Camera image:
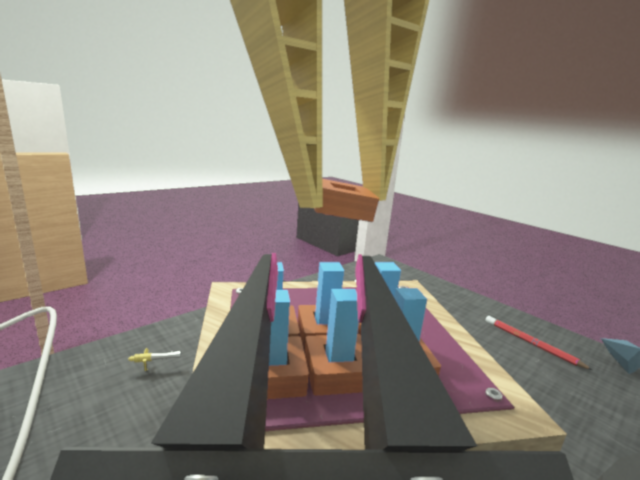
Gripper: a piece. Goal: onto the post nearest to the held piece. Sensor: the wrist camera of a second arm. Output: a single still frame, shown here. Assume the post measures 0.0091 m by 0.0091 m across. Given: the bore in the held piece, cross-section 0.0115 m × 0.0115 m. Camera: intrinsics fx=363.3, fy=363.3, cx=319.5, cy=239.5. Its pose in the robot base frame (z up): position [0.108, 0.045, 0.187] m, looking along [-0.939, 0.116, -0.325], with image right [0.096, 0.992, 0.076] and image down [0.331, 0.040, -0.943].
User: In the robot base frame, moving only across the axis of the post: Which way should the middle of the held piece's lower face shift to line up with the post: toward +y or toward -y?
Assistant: -y
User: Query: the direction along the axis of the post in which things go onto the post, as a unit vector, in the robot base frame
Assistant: [0.00, 0.00, -1.00]
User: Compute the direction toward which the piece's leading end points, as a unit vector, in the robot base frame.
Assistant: [0.01, -0.13, -0.99]
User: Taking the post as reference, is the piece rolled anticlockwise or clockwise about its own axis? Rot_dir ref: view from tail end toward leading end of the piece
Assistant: Clockwise
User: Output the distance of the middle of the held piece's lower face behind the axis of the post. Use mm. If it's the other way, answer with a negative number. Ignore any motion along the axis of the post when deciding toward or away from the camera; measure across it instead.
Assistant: 1
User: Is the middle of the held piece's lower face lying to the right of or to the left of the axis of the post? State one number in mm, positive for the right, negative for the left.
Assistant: 1
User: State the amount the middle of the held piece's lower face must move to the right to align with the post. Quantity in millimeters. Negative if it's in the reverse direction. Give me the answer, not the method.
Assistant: -1
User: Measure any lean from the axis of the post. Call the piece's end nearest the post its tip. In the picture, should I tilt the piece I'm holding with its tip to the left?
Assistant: No
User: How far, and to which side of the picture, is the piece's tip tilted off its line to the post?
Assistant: 7.5° to the left
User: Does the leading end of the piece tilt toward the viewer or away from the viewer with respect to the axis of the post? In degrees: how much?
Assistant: Toward, 1.9 deg
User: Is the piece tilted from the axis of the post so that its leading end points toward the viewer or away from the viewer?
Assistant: Toward
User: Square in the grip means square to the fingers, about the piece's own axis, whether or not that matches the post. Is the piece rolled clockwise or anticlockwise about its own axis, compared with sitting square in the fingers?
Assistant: Clockwise
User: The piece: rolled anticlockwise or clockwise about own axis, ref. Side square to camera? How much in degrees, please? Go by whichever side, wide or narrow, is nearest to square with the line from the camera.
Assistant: Anticlockwise, 13.3 deg
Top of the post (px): (331, 266)
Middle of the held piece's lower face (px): (339, 210)
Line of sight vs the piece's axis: 78.0 deg
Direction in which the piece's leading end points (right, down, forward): [-0.21, 0.93, 0.30]
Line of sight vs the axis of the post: 67.0 deg
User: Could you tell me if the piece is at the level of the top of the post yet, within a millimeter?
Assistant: No
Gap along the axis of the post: 25 mm
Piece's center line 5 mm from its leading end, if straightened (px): (340, 198)
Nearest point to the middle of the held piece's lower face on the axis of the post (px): (336, 210)
